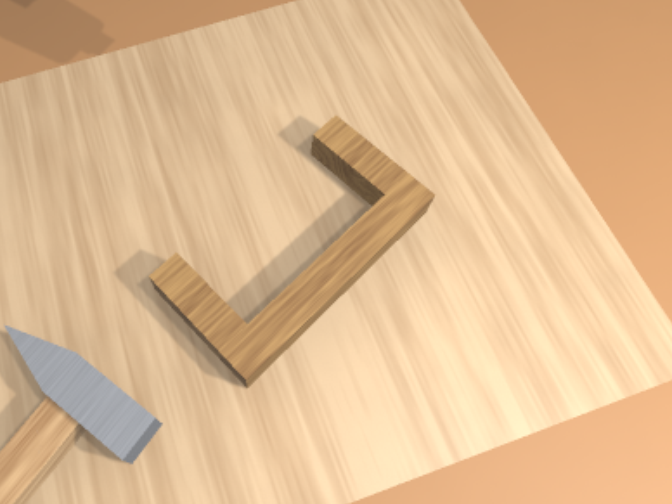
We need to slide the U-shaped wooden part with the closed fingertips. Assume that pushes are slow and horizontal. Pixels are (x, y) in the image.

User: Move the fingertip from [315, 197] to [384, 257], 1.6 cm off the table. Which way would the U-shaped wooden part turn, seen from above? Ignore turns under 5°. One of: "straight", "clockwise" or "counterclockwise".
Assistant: clockwise
